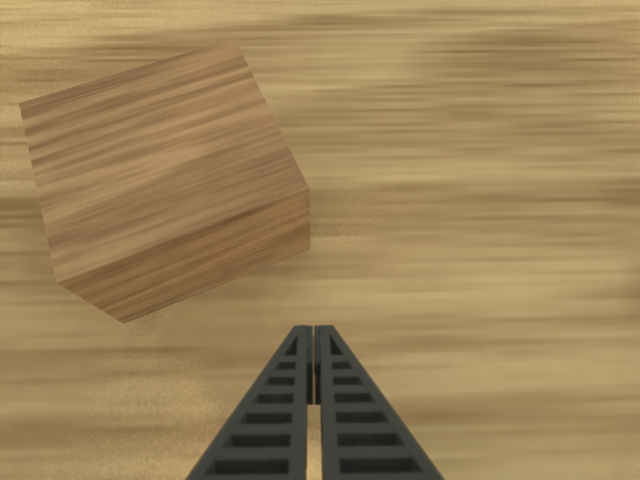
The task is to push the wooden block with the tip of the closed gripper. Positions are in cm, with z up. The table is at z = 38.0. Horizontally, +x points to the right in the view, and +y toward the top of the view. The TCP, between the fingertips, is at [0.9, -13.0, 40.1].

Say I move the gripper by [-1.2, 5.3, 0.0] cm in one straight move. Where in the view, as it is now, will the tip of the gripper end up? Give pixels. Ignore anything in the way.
[273, 160]

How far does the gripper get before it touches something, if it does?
About 2.8 cm
